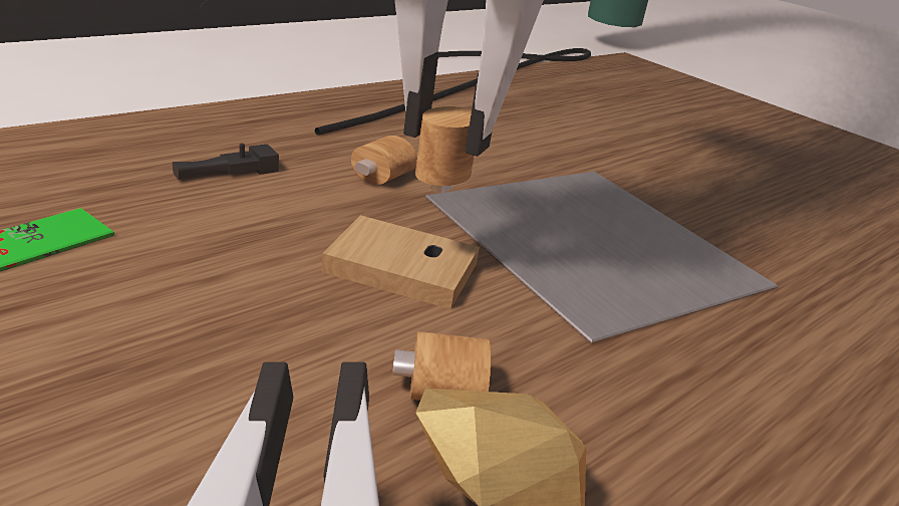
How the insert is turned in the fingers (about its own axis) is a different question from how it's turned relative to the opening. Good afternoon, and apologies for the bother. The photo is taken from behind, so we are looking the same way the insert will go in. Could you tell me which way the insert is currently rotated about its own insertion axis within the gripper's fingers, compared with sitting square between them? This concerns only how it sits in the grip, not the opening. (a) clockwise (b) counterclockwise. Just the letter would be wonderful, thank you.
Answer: a

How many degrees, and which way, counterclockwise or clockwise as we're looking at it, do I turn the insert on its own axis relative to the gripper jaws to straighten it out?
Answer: 16 degrees counterclockwise

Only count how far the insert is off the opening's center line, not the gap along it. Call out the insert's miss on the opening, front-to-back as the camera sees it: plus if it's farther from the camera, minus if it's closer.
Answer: -1.4 mm

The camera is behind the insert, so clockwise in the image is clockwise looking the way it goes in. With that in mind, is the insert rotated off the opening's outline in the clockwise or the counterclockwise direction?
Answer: It's rotated off in the clockwise direction.

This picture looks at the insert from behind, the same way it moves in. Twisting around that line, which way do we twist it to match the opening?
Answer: Counterclockwise.

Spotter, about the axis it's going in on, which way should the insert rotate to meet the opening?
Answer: Counterclockwise
